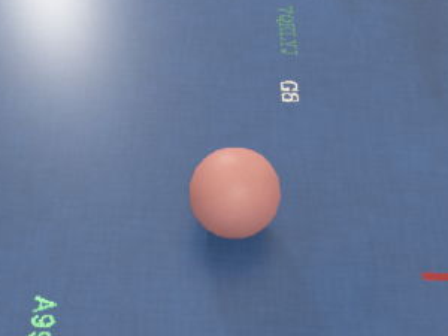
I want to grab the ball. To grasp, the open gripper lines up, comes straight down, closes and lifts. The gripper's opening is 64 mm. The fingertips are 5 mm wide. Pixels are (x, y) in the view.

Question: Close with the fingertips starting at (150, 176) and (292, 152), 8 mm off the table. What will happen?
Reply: The fingers miss it, and close on air.
